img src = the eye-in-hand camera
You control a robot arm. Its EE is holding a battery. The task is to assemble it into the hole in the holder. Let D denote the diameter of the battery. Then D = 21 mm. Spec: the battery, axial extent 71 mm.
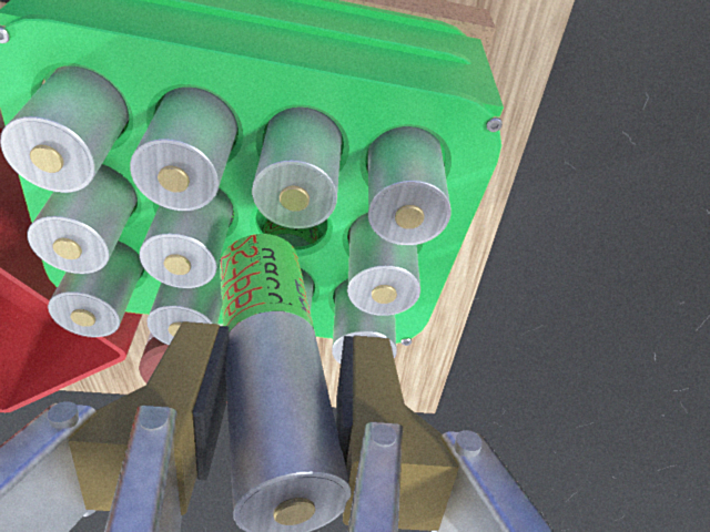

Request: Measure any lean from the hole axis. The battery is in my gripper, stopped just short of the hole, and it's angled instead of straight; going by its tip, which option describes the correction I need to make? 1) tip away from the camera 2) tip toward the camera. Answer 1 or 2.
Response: 2
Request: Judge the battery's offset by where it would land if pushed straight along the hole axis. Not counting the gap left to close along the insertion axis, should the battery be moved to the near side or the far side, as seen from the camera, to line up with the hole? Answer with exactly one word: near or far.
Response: far
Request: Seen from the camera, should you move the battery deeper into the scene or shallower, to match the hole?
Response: Deeper
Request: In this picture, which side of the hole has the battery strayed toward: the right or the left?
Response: It has strayed toward the left.
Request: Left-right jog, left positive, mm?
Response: -7.0 mm
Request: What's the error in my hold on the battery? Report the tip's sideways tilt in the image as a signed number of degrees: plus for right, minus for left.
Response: -12°
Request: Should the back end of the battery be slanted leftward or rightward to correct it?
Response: It should be slanted leftward.
